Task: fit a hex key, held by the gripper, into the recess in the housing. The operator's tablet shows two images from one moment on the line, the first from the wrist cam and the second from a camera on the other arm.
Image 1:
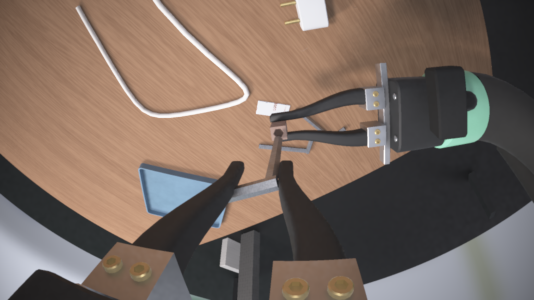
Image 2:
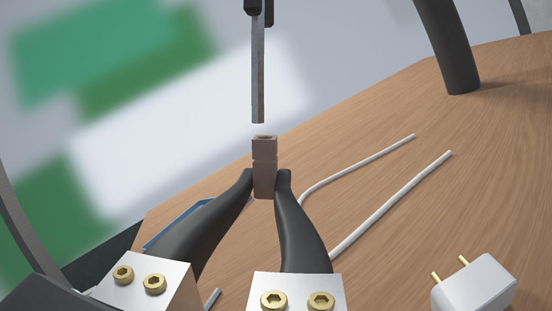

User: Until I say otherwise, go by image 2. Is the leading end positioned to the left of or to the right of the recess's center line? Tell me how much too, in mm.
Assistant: 3.1 mm left
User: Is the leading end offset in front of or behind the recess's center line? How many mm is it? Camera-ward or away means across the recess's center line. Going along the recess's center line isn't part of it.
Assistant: 1.1 mm behind
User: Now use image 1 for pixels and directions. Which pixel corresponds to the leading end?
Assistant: [278, 140]
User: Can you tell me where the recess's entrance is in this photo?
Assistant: [278, 133]
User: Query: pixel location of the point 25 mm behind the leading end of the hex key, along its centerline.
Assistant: [276, 151]
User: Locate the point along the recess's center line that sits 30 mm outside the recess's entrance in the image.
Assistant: [276, 145]
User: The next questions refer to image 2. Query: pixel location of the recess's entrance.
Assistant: [265, 137]
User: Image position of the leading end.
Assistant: [257, 122]
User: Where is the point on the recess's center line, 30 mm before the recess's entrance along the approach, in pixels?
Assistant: [264, 69]
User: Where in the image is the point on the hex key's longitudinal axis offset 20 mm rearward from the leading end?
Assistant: [257, 78]
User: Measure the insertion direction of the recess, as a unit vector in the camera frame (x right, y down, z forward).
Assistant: [0.01, 0.96, 0.27]
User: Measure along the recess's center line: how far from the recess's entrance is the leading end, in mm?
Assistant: 6.4 mm
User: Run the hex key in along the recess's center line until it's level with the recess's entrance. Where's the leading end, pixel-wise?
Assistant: [258, 136]
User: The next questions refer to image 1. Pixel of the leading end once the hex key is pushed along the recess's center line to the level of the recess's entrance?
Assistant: [278, 137]
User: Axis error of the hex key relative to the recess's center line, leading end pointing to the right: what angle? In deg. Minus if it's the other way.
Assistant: 0.3
